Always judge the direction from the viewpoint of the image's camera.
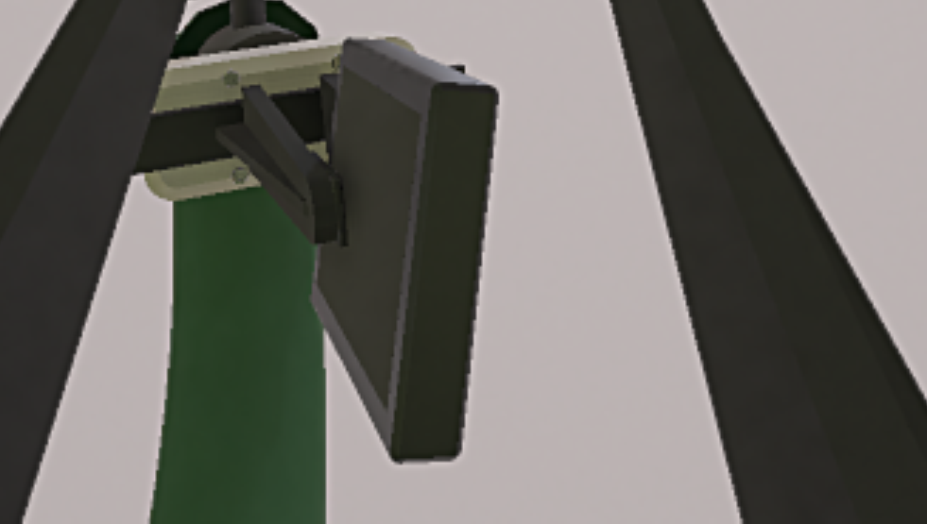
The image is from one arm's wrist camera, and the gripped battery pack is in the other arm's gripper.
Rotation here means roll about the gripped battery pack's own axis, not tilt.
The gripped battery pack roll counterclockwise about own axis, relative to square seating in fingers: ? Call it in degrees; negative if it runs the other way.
-13
